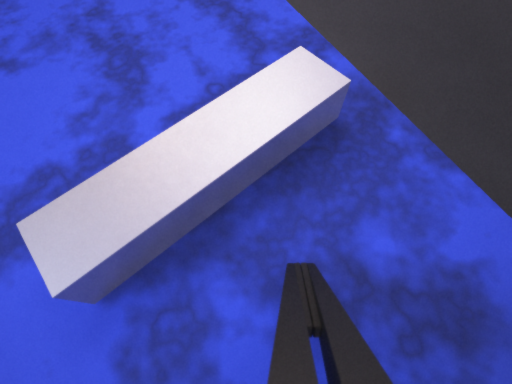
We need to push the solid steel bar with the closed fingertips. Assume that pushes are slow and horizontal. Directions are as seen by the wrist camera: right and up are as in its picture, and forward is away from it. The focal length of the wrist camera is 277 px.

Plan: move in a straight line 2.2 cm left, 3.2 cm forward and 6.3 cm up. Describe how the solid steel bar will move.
It slides, and turns counterclockwise by about 20° (seen from above).

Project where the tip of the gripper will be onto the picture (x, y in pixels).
[247, 125]

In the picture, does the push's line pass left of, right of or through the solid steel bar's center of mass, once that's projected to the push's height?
Right of it
